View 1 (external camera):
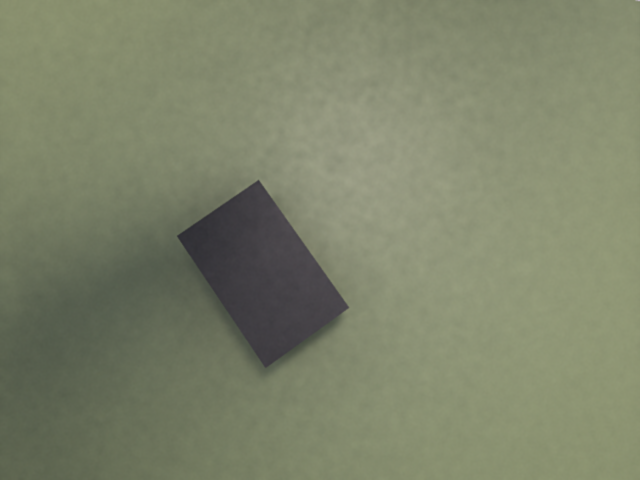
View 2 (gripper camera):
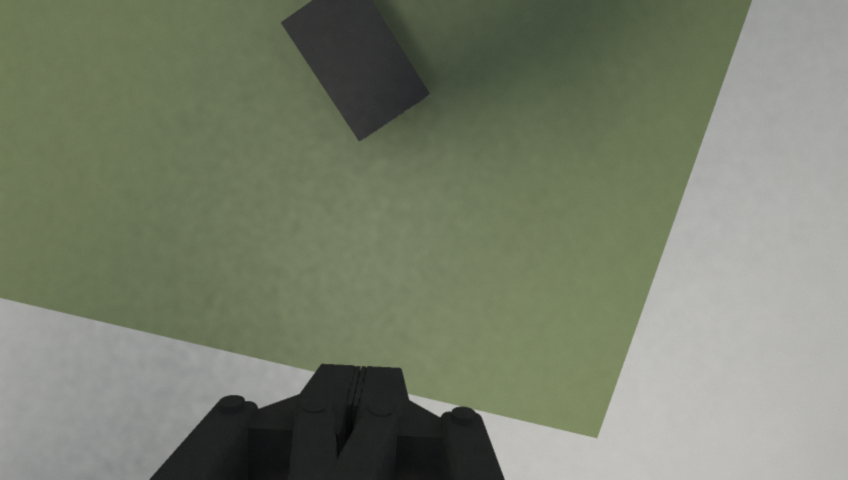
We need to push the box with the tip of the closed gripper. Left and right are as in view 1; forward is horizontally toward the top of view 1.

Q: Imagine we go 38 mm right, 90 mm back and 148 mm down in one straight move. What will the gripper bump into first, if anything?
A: Nothing
